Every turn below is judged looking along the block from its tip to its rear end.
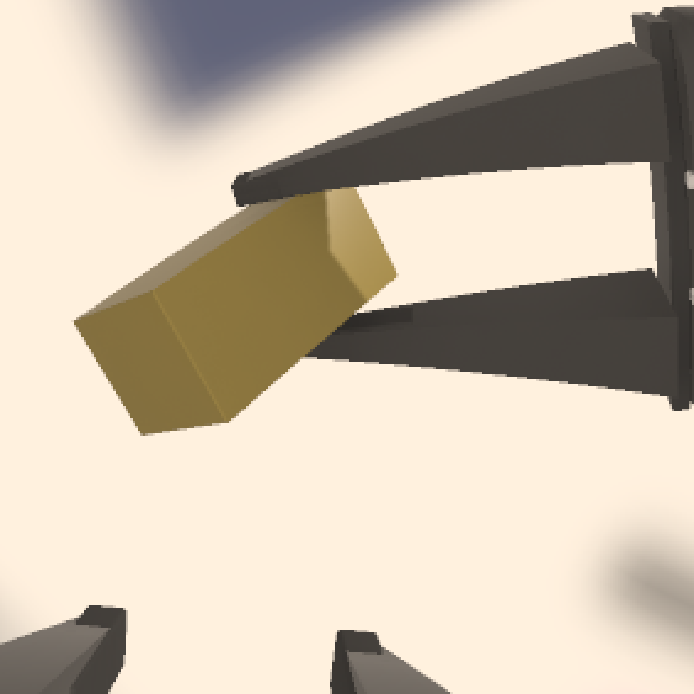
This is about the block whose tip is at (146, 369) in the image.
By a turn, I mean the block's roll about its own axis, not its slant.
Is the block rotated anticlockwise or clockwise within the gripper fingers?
anticlockwise
